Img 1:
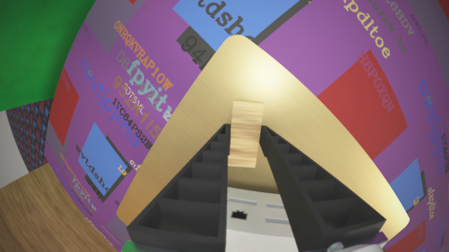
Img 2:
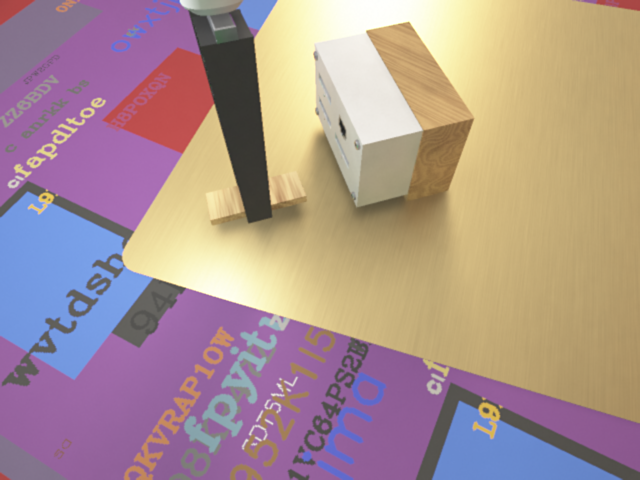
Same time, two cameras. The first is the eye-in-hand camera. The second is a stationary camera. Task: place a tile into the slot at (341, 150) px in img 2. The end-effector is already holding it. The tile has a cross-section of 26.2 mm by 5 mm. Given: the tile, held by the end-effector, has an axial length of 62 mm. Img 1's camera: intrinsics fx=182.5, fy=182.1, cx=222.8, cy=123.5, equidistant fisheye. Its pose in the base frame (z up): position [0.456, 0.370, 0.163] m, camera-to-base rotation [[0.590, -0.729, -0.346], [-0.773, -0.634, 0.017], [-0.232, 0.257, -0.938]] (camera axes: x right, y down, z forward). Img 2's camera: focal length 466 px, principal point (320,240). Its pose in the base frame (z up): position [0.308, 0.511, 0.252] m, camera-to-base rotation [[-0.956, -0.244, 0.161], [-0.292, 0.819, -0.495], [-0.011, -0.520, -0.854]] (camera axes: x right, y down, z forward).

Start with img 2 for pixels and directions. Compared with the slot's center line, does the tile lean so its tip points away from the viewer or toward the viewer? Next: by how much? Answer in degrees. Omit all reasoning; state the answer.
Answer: Toward, 1.4°
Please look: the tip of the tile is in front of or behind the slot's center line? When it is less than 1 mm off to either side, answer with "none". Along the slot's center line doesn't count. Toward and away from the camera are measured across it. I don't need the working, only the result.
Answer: Behind
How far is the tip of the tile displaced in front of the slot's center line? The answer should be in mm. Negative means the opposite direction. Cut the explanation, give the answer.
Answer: -8.6
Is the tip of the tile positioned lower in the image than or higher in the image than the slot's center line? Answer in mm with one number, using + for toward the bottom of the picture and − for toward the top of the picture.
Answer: +16.0
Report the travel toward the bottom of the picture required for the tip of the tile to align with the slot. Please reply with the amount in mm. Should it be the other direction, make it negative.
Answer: -16.0
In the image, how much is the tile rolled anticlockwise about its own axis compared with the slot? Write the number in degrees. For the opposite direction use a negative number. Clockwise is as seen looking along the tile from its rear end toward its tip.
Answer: +11.6
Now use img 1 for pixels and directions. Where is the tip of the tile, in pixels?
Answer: (241,165)
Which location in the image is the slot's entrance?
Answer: (242,201)
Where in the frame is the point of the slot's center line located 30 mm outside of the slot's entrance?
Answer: (246,175)
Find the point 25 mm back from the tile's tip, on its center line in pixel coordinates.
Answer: (244,141)
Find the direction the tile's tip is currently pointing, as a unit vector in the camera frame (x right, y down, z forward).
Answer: [-0.07, 0.96, 0.26]
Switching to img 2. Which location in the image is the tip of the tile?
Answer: (301,185)
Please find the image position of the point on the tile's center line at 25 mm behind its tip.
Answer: (264,195)
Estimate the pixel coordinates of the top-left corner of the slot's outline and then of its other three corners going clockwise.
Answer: (335,132), (348,162), (348,168), (335,138)
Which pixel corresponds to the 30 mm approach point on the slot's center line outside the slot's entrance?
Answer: (296,161)
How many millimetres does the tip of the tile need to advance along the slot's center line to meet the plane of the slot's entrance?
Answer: 29.4 mm
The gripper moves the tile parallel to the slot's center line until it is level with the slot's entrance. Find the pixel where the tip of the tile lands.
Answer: (344,175)
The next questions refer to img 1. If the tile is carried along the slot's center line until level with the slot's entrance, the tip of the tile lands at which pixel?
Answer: (238,190)
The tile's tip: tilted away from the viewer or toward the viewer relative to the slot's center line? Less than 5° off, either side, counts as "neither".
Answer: neither
